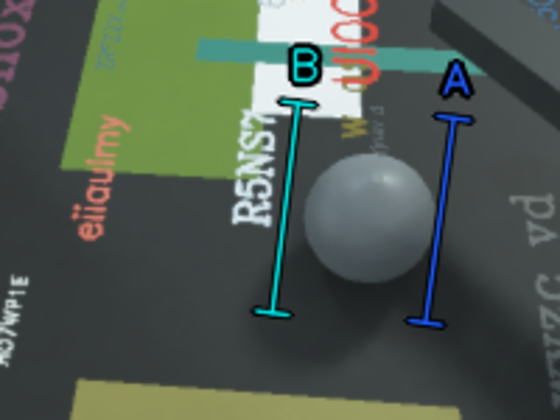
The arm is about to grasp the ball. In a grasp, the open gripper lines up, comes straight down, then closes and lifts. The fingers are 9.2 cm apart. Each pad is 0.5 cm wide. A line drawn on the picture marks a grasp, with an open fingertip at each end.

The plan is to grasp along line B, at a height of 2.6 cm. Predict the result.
The fingers miss it, and close on air.
